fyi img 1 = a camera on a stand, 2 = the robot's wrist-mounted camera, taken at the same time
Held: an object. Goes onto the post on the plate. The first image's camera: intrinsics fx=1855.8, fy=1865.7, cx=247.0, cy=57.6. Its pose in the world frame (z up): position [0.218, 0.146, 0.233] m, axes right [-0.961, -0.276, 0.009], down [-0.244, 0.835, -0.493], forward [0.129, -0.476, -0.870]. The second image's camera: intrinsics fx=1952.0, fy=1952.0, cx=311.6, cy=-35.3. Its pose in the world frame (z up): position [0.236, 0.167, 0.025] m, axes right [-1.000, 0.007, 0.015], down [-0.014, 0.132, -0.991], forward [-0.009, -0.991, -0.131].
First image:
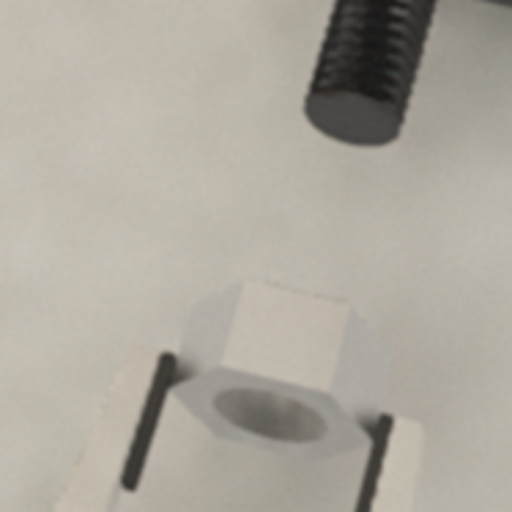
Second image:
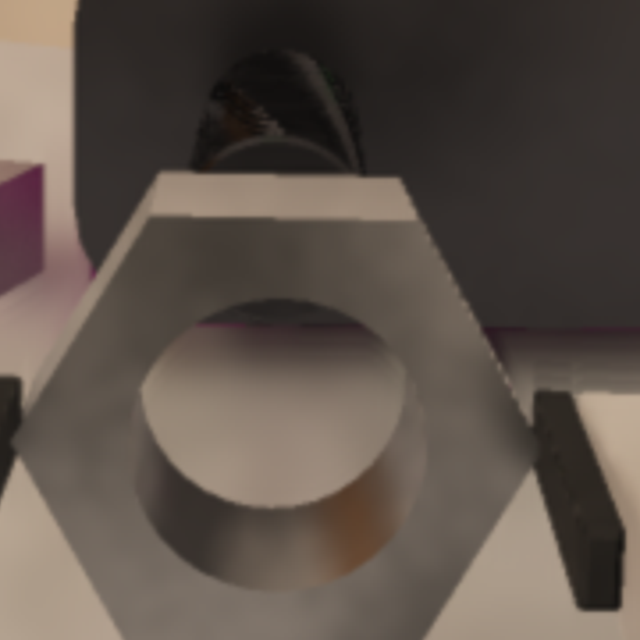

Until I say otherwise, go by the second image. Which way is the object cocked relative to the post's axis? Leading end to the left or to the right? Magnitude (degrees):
Left, 2°

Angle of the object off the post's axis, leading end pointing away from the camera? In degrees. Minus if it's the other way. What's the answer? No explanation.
4

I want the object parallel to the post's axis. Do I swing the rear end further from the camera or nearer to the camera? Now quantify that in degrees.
Further, 4°
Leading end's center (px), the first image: (292, 328)
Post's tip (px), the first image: (350, 122)
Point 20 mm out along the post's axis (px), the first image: (316, 239)
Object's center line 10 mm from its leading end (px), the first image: (276, 392)
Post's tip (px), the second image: (275, 230)
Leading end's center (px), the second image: (273, 377)
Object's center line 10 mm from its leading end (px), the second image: (276, 426)
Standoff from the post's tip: 34.2 mm
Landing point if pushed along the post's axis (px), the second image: (278, 231)
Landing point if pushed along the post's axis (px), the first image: (352, 123)
